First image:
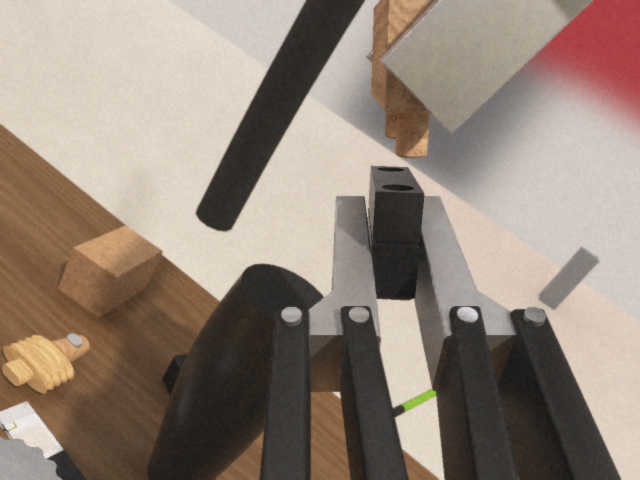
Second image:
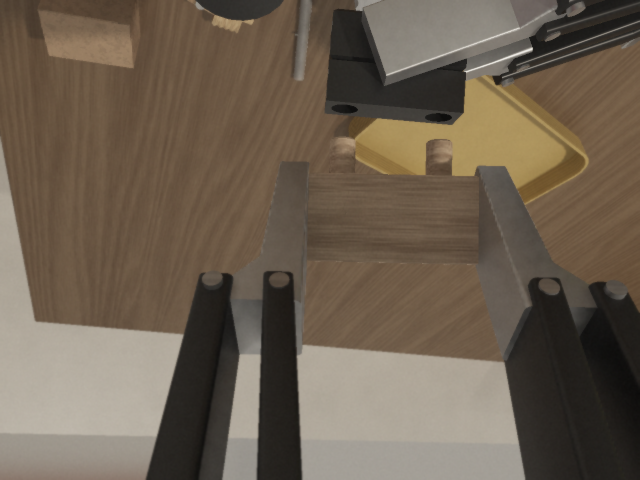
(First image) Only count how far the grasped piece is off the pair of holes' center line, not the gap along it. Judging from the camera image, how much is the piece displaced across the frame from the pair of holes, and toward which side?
2.1 mm toward the right
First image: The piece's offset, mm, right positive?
2.1 mm
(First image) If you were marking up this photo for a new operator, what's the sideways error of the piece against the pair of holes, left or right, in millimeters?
Right, 2.1 mm
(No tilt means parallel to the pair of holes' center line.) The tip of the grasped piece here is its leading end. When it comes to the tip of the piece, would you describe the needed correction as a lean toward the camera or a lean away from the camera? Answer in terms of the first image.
Toward
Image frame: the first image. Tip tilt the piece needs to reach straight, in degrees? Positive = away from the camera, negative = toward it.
-4°
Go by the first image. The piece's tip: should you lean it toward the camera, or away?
toward
